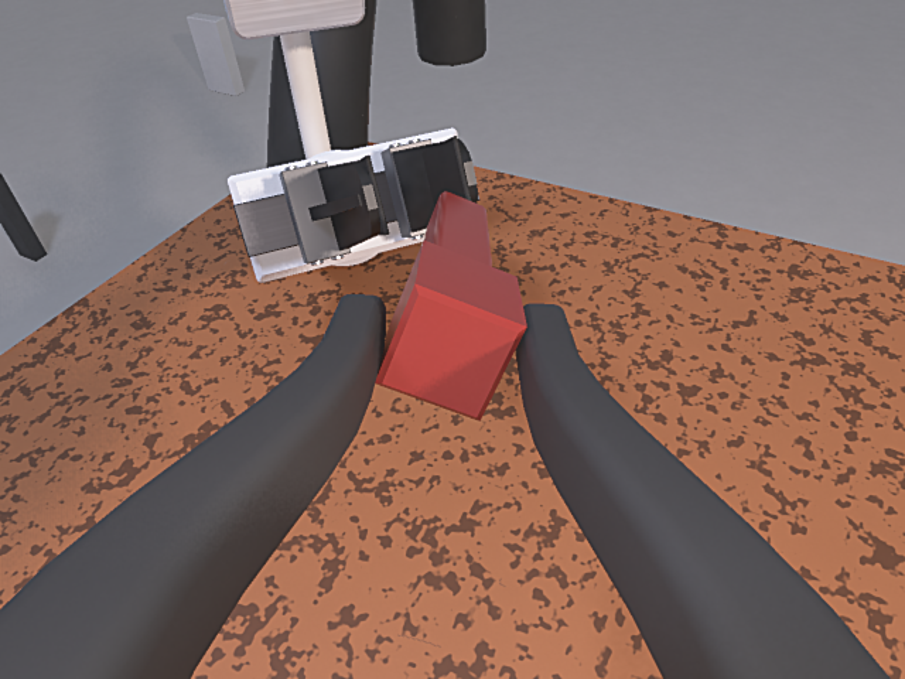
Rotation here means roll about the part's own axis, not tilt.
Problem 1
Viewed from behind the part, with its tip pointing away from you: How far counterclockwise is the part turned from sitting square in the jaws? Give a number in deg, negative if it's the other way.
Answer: -19
